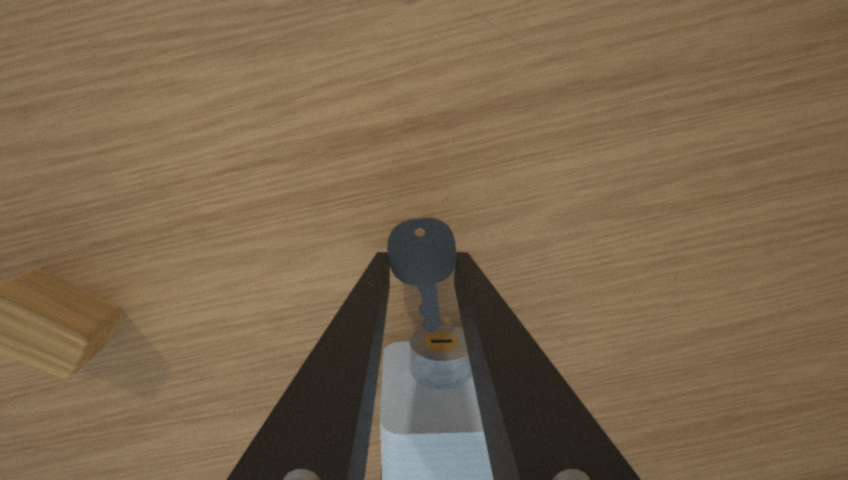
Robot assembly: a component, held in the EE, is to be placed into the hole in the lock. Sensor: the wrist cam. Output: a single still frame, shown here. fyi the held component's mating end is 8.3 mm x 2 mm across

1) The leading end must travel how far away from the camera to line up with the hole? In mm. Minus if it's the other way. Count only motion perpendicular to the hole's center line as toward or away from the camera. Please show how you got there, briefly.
Leading end at (431, 331), hole at (441, 341)
Gap along the axis ≈ 5.5 mm
Pushed straight in, it lands at (430, 342)
Its miss has a component of 2.1 px closer to the camera
Scale that way ≈ 1.45 px/mm
Offset = 2.1 / 1.45 = 1.4 mm
Answer: 1.4
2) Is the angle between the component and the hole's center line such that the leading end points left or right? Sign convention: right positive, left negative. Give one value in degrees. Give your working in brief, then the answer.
Leading end at (431, 331)
30 mm back along its center line: (422, 259)
If it were straight, that would be at (432, 262)
The difference has a component of 9.6 px left
At about 2.67 px/mm, that's 9.6 / 2.67 = 3.6 mm
Its back end leans asin(3.6 / 30) = 7° that way, so its leading end points right
Answer: 7
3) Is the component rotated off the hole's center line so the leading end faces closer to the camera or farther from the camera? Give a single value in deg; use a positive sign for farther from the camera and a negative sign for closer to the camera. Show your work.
Leading end at (431, 331)
30 mm back along its center line: (422, 259)
If it were straight, that would be at (432, 262)
The difference has a component of 2.9 px farther from the camera
At about 1.08 px/mm, that's 2.9 / 1.08 = 2.7 mm
Its back end leans asin(2.7 / 30) = 5° that way, so its leading end points closer to the camera
Answer: -5
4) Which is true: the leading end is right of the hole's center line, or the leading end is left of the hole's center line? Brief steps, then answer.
Leading end at (431, 331), hole at (441, 341)
Gap along the axis ≈ 5.5 mm
Pushed straight in, it lands at (430, 342)
Its miss has a component of 10.6 px left
Scale that way ≈ 2.48 px/mm
Offset = 10.6 / 2.48 = 4.3 mm
Answer: left
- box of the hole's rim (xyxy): [430, 339, 452, 343]
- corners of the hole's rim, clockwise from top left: (430, 339), (451, 339), (452, 342), (430, 343)
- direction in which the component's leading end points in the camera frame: [0.11, 0.96, 0.27]
